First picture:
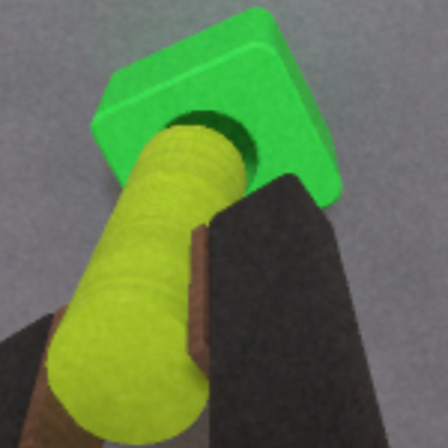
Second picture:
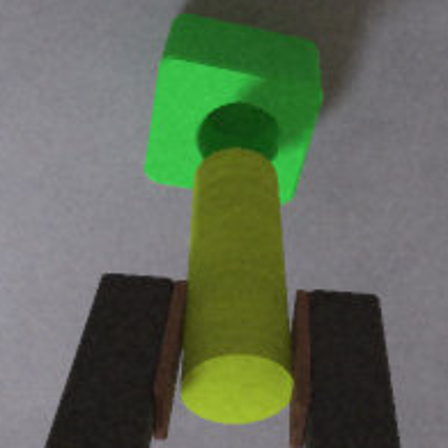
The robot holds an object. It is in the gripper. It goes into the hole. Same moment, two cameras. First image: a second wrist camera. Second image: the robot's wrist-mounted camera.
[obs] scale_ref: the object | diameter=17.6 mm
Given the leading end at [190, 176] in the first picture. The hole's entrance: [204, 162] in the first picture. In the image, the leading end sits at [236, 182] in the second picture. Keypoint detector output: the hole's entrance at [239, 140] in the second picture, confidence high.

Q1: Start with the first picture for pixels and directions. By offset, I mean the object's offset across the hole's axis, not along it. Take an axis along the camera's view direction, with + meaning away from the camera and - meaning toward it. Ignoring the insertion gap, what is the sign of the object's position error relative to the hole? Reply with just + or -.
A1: -
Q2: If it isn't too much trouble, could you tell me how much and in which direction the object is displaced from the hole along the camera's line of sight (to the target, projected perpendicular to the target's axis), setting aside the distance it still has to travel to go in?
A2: 2.5 mm toward the camera
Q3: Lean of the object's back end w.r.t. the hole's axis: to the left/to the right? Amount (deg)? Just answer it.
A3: left, 4.2 deg
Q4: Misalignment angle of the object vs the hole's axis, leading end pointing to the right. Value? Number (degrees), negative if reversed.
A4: 4.2
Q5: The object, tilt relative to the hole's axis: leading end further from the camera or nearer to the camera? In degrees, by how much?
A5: further, 0.6 deg
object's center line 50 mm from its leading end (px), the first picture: [131, 363]
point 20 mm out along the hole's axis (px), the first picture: [198, 217]
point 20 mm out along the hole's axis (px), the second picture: [236, 193]
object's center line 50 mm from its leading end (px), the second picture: [237, 380]
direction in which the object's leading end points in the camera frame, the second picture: [-0.07, -0.64, 0.77]
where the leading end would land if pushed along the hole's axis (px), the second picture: [238, 152]
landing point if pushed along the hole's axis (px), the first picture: [194, 147]
